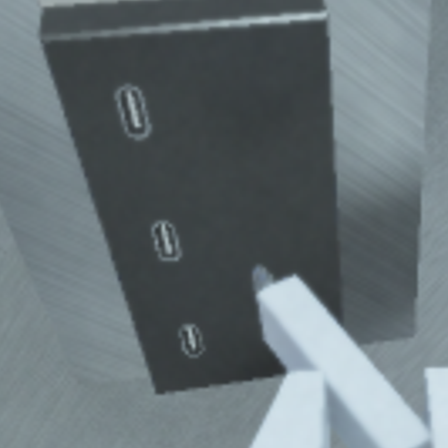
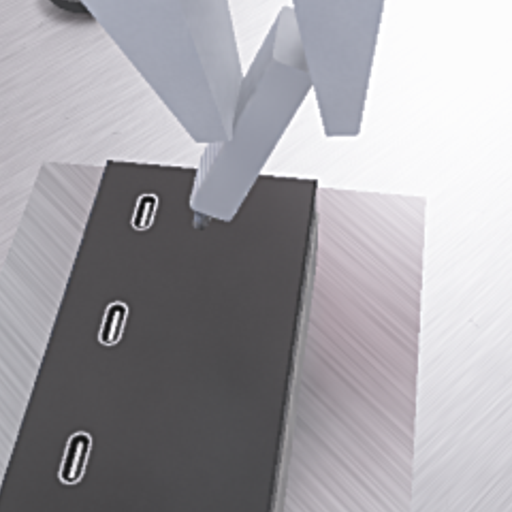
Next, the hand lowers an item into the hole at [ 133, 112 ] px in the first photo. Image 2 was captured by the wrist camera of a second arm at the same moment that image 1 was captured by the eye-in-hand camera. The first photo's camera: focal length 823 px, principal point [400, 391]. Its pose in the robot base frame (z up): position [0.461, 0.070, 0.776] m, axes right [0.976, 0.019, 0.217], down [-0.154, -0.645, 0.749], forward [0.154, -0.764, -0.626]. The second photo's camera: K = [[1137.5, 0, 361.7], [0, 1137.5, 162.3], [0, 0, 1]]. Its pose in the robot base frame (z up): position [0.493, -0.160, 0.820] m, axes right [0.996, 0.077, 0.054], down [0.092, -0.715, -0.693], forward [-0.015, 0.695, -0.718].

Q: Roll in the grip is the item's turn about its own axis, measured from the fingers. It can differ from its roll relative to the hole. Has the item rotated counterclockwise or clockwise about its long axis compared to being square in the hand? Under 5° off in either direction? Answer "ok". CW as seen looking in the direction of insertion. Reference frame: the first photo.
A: ok
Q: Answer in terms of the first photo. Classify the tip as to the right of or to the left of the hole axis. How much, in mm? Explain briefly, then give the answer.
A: Tip at [260, 283], hole at [133, 112]
Gap along the axis ≈ 24.8 mm
Pushed straight in, it lands at [245, 197]
Its miss has a component of 102.9 px right
Scale that way ≈ 5.66 px/mm
Offset = 102.9 / 5.66 = 18.2 mm
=> 18.2 mm right
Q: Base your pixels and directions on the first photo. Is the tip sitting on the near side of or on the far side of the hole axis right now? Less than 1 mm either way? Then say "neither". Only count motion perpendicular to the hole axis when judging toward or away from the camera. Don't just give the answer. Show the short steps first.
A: The first photo: tip at [260, 283], hole at [133, 112]
The second photo: tip at [202, 212], hole at [144, 211]
Let g be the gap along the axis, d the offset away from the first photo's camera, and s the offset to the right in the first photo
s ≈ 18.2 mm
In the first photo it looks 26.8 mm out along the axis: 0.51 g + 0.86 d - 0.1 s = 26.8
In the second photo it looks -1.4 mm out along the axis: 0.67 g - 0.69 d - 0.28 s = -1.4
Solving: g = 24.7 mm, d = 18.6 mm
=> far side
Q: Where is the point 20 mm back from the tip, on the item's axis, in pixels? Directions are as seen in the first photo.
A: [319, 356]
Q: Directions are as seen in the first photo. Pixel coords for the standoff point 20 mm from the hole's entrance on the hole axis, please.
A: [135, 181]
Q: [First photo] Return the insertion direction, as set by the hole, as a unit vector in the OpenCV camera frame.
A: [-0.22, -0.75, 0.63]
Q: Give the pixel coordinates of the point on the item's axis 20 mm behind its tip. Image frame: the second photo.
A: [240, 144]
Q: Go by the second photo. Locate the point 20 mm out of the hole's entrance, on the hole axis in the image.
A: [136, 143]
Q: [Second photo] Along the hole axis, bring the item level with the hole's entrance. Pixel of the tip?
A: [208, 297]
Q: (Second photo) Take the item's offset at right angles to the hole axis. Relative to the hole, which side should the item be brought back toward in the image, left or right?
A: Left
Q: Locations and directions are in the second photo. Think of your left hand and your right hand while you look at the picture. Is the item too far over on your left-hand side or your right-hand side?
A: It's too far over on the right-hand side.
